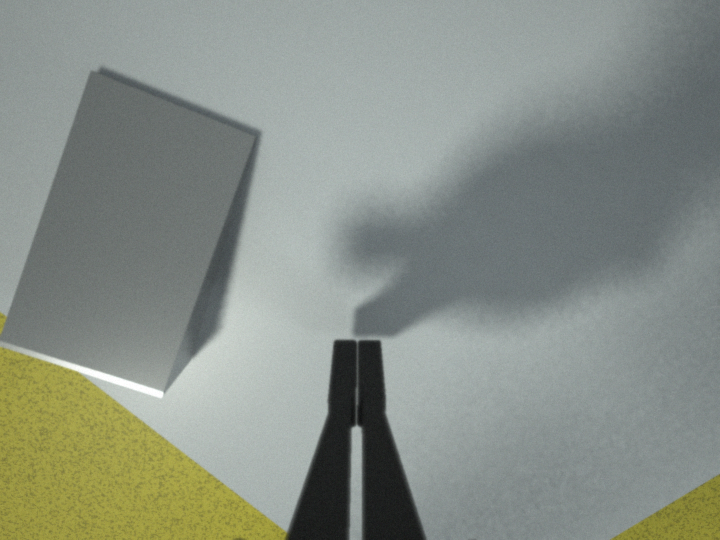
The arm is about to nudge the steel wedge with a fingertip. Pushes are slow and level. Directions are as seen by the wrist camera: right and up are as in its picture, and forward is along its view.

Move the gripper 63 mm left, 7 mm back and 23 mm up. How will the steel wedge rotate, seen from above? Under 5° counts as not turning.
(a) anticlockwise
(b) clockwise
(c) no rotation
c

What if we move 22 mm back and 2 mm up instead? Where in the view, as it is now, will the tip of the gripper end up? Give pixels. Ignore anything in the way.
(356, 363)

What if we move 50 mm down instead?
(357, 497)
